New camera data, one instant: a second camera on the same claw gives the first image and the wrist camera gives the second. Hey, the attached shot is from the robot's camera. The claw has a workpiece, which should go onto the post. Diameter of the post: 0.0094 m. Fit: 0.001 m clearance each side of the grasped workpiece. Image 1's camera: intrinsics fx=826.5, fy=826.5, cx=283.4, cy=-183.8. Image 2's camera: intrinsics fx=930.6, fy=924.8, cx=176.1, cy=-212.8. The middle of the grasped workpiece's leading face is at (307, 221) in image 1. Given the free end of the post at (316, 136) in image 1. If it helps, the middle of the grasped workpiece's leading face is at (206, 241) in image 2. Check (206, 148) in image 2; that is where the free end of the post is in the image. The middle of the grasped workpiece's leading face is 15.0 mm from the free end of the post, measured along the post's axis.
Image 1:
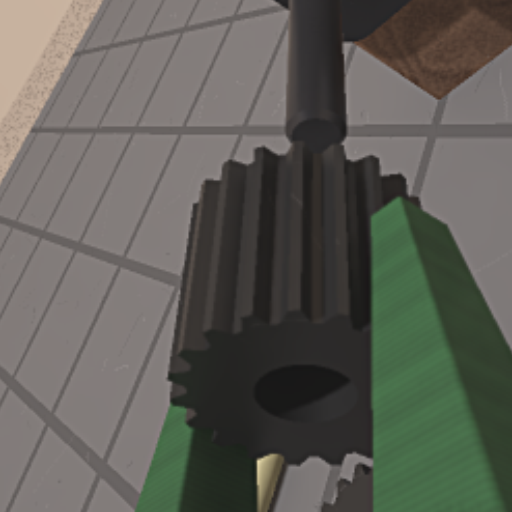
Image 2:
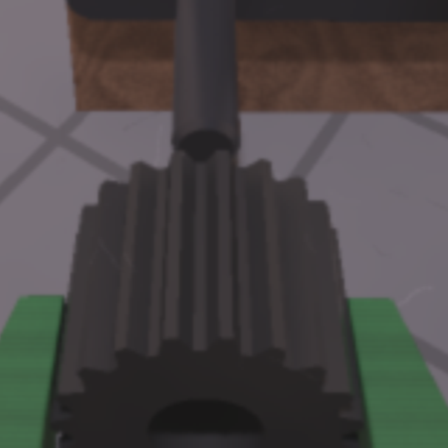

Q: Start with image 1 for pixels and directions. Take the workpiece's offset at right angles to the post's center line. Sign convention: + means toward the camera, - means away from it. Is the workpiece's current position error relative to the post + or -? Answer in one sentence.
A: The error is +.

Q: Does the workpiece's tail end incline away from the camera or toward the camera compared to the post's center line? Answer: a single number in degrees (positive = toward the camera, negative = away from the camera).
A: 0.0

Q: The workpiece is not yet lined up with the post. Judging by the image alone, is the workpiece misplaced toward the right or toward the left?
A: Toward the left

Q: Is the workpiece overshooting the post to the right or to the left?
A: left
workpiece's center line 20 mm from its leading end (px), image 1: (305, 384)
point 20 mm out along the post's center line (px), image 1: (317, 263)
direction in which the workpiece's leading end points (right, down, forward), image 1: [0.03, -0.47, 0.88]
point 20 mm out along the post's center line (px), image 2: (206, 290)
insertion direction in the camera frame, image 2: [0.02, -0.46, 0.89]
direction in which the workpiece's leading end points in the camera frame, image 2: [0.03, -0.46, 0.89]
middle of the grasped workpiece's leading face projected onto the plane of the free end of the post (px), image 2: (205, 139)
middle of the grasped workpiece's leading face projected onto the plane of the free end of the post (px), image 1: (307, 130)

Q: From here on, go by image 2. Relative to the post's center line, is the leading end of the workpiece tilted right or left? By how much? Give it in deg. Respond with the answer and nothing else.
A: right, 0.3°
